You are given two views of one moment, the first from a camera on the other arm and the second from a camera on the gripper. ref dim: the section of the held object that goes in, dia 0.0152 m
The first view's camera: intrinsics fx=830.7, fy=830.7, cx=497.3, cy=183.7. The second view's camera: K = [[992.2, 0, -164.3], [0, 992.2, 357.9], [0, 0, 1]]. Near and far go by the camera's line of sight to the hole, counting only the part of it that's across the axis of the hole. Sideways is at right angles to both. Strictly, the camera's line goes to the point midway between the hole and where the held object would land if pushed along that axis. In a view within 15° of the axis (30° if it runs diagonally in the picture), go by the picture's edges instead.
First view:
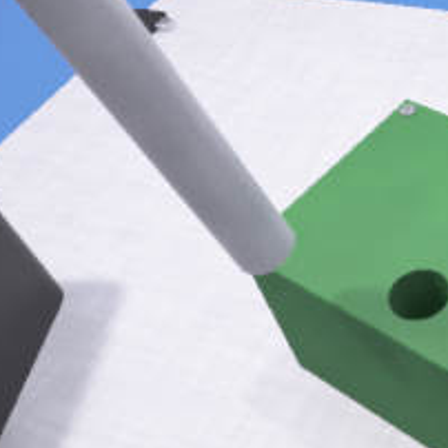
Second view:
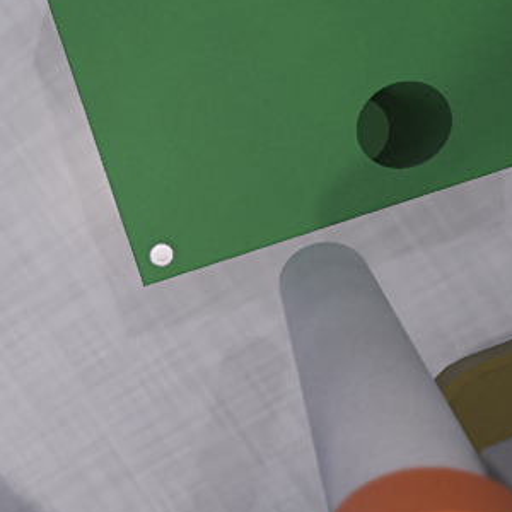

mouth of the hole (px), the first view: (419, 294)
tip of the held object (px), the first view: (268, 251)
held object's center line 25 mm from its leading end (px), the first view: (215, 184)
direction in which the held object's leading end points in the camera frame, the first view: [0.27, 0.66, 0.70]
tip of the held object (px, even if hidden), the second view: (323, 281)
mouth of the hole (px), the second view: (403, 125)
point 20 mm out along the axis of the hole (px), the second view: (433, 121)
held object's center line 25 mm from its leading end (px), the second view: (338, 320)
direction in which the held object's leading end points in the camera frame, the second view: [0.34, -0.32, 0.88]
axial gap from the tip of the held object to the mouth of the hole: 24.2 mm
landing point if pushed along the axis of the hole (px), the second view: (301, 268)
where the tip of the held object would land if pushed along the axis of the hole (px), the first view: (296, 310)

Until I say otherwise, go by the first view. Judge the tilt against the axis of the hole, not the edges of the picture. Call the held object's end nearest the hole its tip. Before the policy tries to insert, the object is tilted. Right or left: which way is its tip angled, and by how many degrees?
Right, 9 degrees

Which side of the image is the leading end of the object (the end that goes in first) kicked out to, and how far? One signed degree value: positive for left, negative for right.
-9°

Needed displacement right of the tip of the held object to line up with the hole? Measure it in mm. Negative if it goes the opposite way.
31.0
